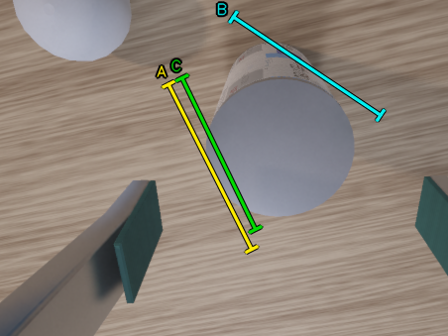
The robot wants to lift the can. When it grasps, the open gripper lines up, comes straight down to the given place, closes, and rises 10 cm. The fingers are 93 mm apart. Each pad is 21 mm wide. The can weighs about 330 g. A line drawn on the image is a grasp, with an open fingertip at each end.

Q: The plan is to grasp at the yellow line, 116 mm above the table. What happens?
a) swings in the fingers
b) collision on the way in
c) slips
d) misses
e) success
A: c
